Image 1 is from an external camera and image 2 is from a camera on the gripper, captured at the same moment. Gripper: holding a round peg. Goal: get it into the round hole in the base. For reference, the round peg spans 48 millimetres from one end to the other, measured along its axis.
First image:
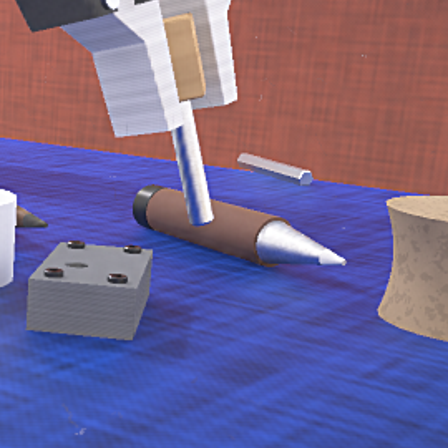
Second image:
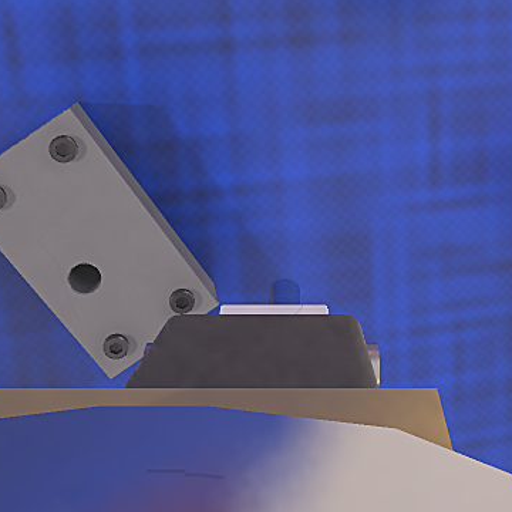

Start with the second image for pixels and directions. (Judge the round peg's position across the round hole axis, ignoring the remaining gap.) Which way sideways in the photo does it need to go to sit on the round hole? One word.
left
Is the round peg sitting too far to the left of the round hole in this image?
No
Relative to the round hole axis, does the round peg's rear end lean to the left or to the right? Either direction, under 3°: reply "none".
Left
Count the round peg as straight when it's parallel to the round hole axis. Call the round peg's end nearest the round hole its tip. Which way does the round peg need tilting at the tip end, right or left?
Left
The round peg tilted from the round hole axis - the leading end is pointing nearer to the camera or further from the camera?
Nearer
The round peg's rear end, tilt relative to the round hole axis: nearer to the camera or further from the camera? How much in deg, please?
13° further
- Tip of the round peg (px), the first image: [202, 223]
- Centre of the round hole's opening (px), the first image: [76, 264]
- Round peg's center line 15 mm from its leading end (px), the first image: [190, 163]
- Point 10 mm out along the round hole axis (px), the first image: [79, 228]
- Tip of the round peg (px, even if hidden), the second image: [285, 289]
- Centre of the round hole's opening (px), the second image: [84, 278]
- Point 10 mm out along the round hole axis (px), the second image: [79, 296]
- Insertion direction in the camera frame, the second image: [-0.19, -0.24, 0.95]
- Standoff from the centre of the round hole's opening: 17 mm
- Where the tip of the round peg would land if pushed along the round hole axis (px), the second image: [271, 261]
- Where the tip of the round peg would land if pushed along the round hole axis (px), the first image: [195, 292]
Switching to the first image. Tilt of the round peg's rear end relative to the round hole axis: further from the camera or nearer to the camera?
Nearer
